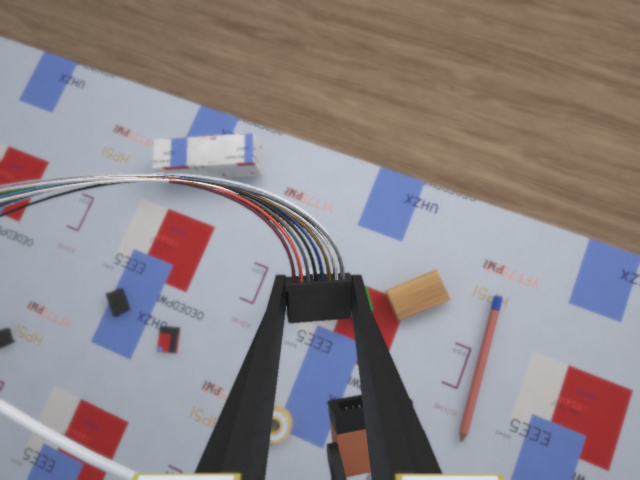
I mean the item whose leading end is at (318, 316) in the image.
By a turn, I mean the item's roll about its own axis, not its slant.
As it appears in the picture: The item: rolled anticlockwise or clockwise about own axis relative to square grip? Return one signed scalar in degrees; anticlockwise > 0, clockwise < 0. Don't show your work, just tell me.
9.3
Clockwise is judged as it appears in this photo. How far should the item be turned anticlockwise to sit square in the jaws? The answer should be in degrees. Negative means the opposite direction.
-9.3
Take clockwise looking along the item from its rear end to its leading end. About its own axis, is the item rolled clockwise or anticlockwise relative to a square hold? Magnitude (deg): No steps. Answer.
anticlockwise, 9.3°
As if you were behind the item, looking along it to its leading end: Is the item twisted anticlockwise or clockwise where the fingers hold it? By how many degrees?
anticlockwise, 9.3°
